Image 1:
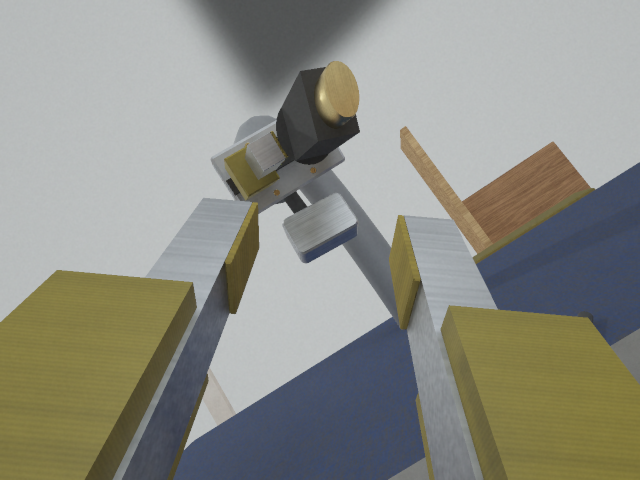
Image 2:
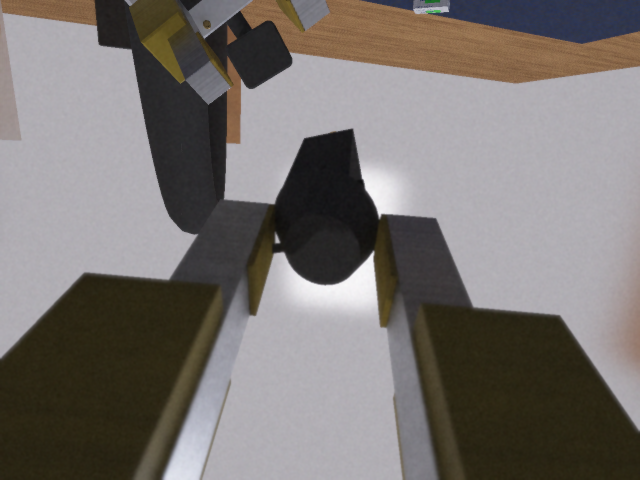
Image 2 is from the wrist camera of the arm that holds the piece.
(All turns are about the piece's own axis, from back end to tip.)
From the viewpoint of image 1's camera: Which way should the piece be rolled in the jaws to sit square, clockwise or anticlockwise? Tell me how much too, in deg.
17.0 deg anticlockwise

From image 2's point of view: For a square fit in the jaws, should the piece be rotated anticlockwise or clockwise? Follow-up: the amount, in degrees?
17.0 deg clockwise
